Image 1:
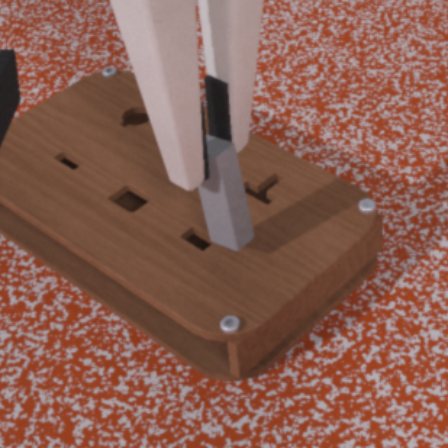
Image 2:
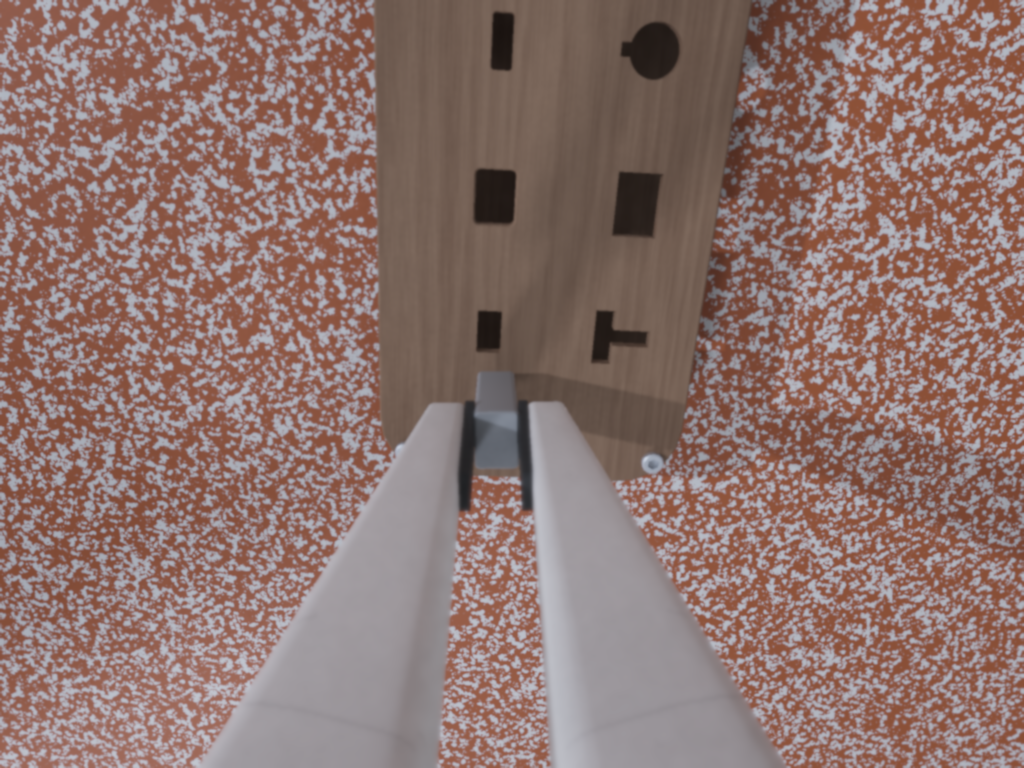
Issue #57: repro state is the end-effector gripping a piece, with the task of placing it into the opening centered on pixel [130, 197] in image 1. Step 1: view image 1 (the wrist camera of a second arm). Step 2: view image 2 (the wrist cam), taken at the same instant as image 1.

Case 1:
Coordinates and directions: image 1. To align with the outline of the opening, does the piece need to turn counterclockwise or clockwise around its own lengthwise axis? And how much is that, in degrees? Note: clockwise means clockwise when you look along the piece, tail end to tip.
4 deg clockwise

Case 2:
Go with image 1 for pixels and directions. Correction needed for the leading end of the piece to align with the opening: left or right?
Left

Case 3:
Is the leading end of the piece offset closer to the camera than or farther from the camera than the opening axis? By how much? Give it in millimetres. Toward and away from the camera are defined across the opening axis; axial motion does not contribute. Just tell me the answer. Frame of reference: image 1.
27.6 mm closer

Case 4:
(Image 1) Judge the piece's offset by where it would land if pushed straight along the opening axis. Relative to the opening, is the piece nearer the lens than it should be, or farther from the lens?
Nearer

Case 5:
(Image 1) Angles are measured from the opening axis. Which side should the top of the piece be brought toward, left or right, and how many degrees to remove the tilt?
Right, 5°

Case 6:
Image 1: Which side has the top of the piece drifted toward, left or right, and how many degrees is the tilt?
Left, 5°

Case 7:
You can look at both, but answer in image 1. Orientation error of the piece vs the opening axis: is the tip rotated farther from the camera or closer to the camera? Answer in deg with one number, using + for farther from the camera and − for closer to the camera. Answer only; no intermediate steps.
-6

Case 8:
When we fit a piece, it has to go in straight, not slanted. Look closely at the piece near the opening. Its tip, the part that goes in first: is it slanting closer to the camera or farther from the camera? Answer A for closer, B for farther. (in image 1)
A
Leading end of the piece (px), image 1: [232, 239]
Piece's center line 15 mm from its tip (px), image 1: [221, 189]
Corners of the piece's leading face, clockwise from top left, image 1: [209, 241], [227, 225], [256, 236], [238, 252]
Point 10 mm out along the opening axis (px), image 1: [125, 169]
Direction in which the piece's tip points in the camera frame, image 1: [0.15, 0.88, 0.44]
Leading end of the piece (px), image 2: [496, 394]
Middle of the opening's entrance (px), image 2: [495, 197]
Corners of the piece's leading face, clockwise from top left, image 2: [477, 371], [513, 370], [514, 417], [478, 418]
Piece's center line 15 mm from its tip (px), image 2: [496, 417]
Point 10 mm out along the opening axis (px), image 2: [495, 206]
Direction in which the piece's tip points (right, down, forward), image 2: [-0.03, -0.25, 0.97]
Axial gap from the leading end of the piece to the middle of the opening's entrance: 4.9 mm
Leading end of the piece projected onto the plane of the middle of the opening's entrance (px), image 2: [496, 385]
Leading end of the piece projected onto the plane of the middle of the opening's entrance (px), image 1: [234, 253]
